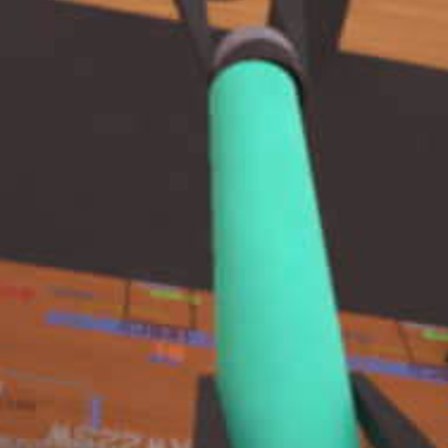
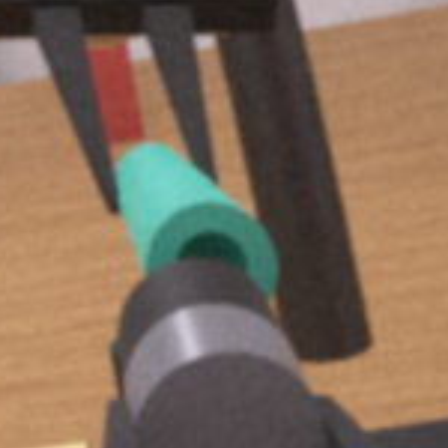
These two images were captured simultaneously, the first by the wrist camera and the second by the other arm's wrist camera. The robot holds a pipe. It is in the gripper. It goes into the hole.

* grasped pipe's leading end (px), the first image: (252, 97)
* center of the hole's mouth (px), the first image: (263, 98)
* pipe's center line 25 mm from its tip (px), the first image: (258, 153)
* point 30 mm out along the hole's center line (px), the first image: (275, 140)
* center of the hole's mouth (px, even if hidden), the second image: (196, 333)
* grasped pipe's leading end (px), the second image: (211, 268)
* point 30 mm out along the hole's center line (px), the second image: (173, 258)
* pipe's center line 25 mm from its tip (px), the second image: (194, 243)
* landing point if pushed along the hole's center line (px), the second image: (224, 302)
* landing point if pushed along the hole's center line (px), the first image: (248, 80)

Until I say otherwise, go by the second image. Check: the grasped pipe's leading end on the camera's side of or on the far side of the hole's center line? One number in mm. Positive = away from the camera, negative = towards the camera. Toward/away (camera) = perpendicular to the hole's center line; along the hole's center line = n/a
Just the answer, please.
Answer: -3.7

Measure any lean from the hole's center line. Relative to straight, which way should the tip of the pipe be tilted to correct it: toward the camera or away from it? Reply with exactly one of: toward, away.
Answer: away

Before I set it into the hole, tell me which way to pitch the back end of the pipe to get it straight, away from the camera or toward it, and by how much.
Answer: Toward the camera by 13°
